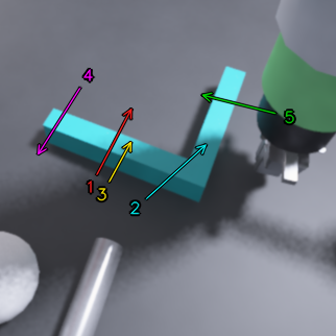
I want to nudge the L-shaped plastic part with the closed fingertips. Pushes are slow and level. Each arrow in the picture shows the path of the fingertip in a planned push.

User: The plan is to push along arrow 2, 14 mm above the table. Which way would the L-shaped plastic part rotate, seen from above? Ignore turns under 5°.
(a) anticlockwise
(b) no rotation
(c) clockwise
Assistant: a
